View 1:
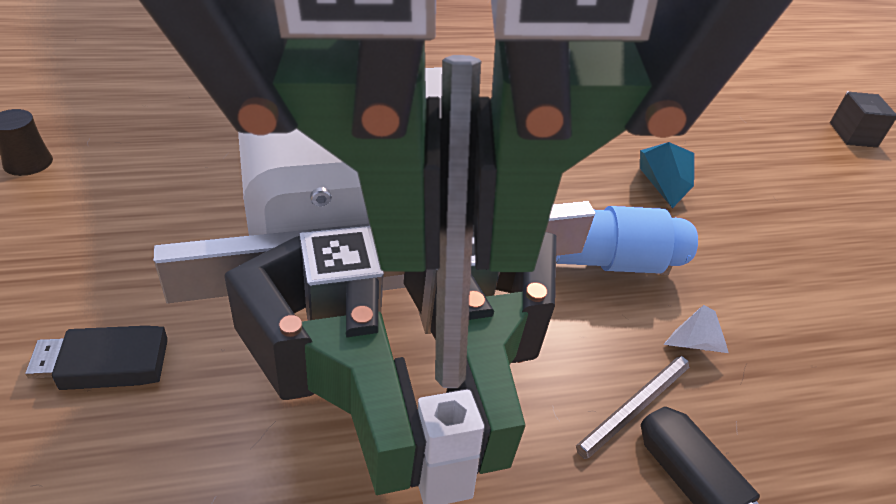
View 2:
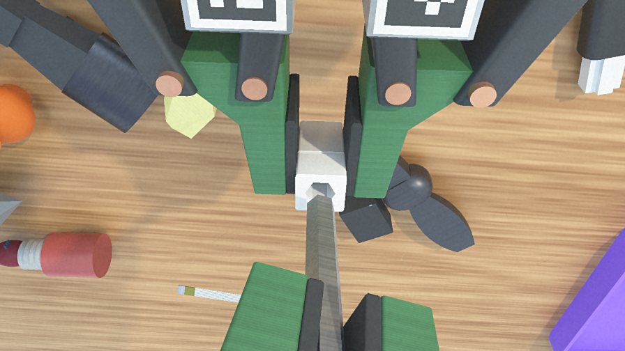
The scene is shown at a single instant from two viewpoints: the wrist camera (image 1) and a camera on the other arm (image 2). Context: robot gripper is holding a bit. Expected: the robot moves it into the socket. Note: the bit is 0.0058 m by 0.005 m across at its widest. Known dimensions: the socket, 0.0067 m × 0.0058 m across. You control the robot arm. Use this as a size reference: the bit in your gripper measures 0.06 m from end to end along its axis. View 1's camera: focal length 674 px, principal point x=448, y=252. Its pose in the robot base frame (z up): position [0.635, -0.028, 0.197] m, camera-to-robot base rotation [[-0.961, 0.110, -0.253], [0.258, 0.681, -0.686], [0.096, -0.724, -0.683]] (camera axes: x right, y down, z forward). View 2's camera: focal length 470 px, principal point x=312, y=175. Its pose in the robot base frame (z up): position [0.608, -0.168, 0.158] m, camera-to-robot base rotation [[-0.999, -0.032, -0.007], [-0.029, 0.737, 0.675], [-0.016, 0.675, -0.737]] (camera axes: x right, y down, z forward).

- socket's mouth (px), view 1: x=450, y=412
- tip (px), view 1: x=450, y=380
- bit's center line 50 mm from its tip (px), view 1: x=459, y=123
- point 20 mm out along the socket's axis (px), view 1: x=458, y=338
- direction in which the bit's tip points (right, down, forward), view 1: [-0.03, 0.88, 0.47]
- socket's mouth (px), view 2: x=320, y=193
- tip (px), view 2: x=320, y=205
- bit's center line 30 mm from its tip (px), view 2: x=323, y=310
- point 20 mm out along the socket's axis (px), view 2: x=320, y=261
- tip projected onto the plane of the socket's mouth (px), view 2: x=320, y=185
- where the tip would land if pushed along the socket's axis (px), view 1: x=447, y=404
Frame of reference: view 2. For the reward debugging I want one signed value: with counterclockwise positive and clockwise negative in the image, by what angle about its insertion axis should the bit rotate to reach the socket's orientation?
15°
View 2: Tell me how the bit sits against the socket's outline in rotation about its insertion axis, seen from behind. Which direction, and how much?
Clockwise, 15 degrees
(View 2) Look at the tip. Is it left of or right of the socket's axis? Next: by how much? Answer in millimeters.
0 mm
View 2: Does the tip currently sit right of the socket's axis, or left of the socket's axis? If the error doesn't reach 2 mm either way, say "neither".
neither
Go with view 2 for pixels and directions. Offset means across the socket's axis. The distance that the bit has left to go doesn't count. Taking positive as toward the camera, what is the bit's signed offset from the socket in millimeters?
+2 mm
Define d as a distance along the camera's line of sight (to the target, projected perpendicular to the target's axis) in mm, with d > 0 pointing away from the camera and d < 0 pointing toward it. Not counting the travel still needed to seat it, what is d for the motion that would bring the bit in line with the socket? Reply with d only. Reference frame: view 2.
2
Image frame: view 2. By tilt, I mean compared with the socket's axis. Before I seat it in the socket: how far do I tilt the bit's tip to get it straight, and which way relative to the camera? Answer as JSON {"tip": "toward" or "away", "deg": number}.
{"tip": "toward", "deg": 9}
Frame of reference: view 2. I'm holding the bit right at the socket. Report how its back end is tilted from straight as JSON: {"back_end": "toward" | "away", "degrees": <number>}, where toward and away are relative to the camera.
{"back_end": "toward", "degrees": 9}
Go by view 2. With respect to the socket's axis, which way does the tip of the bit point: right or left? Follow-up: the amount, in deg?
left, 1 degree
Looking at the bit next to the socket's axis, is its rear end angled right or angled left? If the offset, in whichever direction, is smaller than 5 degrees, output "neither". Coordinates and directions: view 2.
neither
